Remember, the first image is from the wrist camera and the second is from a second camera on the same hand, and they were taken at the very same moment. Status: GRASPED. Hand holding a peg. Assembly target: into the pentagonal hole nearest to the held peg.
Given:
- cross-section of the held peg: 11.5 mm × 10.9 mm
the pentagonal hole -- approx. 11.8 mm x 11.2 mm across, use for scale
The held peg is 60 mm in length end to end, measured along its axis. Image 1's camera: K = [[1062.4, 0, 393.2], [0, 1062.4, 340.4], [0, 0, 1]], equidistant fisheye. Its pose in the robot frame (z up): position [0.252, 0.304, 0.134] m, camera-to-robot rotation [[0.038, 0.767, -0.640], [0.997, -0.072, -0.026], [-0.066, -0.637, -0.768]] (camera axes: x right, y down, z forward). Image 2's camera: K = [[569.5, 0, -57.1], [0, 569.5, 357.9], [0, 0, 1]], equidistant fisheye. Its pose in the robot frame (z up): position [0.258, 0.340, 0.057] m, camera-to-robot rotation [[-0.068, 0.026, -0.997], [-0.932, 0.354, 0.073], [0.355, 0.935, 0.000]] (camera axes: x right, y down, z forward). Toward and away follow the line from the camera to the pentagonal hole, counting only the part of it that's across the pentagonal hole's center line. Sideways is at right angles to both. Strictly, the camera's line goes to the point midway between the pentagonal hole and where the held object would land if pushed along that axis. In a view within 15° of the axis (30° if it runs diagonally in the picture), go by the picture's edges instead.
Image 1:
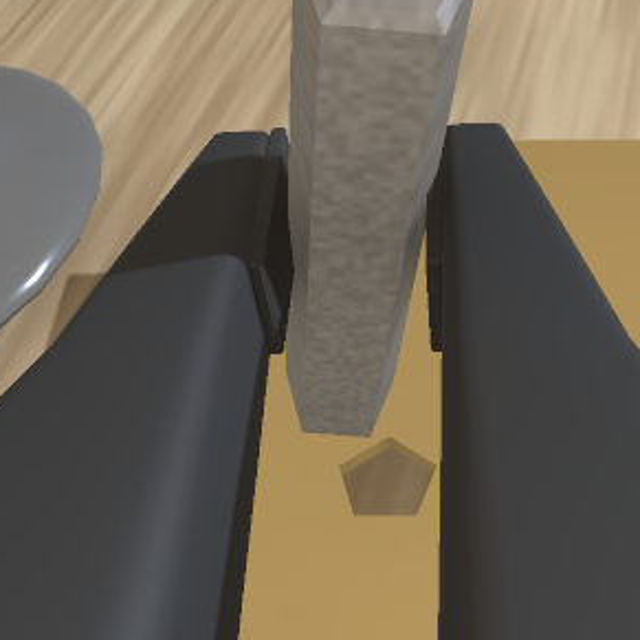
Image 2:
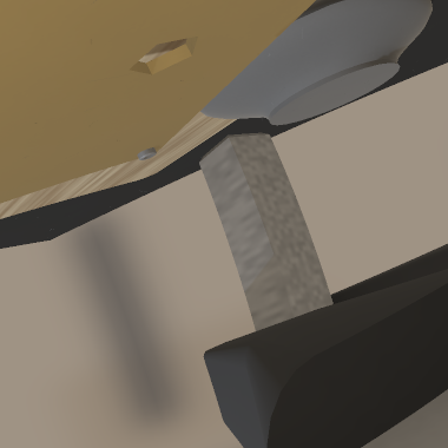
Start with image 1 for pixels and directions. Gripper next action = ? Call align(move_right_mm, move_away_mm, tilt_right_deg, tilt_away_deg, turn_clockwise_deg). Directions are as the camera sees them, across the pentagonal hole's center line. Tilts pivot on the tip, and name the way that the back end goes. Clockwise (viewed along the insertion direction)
align(3.9, -1.0, -7, 13, 0)
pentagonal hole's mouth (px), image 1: (386, 479)
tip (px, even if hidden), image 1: (338, 396)
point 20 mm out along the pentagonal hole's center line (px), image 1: (373, 376)
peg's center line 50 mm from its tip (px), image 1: (374, 76)
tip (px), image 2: (234, 148)
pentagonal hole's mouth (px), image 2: (165, 56)
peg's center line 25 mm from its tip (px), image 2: (292, 310)
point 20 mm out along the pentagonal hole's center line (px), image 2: (224, 177)
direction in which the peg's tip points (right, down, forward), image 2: [-0.19, -0.96, 0.19]
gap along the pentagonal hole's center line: 16.3 mm
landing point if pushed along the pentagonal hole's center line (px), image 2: (186, 52)
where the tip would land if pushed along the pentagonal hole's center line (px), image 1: (353, 477)

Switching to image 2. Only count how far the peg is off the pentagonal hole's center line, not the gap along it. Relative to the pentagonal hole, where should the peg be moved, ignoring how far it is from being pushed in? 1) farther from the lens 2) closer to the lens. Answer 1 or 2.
2
